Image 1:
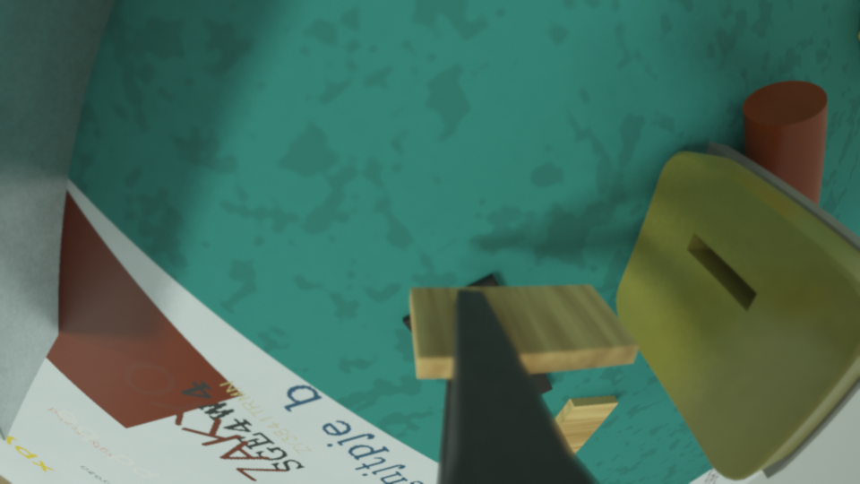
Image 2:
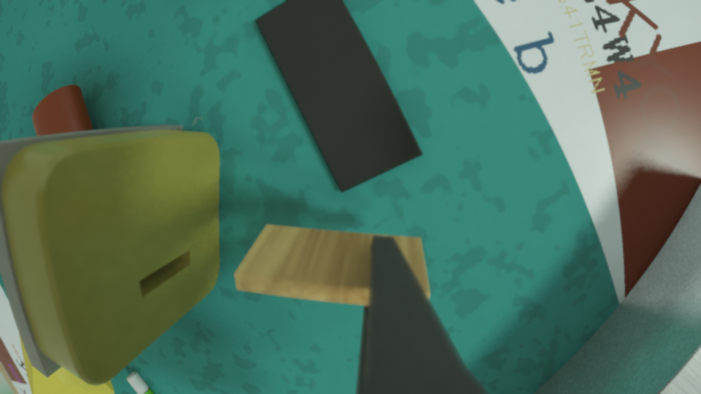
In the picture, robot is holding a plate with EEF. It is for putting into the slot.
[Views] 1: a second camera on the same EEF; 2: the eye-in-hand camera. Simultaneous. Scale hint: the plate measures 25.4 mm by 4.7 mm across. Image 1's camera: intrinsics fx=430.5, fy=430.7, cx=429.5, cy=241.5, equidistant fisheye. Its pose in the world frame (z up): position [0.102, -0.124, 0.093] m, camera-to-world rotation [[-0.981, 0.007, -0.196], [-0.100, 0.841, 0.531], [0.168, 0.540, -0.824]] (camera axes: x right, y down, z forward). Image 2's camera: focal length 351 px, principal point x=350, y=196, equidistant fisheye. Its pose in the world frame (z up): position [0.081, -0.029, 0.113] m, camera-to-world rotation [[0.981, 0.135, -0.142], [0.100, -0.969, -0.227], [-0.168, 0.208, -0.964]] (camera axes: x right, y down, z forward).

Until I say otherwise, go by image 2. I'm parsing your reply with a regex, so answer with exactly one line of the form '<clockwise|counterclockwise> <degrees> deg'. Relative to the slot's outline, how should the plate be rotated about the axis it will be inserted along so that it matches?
clockwise 9 deg
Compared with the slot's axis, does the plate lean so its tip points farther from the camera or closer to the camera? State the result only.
Closer
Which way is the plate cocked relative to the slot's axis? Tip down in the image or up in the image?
Down
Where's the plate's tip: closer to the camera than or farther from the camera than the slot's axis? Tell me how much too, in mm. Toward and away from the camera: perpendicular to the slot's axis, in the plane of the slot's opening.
Closer, 6 mm
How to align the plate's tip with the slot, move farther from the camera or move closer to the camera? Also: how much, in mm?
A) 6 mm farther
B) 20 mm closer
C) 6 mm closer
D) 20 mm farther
A
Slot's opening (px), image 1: x=719, y=269
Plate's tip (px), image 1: x=611, y=320
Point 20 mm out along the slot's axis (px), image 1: x=663, y=273
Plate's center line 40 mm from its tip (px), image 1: x=433, y=328
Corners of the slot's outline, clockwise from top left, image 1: x=693, y=232, x=757, y=293, x=746, y=311, x=686, y=249
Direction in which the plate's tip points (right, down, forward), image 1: [0.99, 0.01, 0.10]
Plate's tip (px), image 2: x=252, y=253
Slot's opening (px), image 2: x=167, y=271
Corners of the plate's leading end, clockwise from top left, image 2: x=266, y=224, x=267, y=238, x=236, y=289, x=233, y=273
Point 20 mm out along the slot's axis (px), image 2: x=222, y=287
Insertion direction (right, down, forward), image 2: [-0.98, -0.13, 0.14]
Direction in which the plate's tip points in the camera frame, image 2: [-0.99, -0.08, 0.07]
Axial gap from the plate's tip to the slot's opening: 30 mm
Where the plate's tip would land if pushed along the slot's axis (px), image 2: x=163, y=233
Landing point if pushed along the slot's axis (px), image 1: x=699, y=309
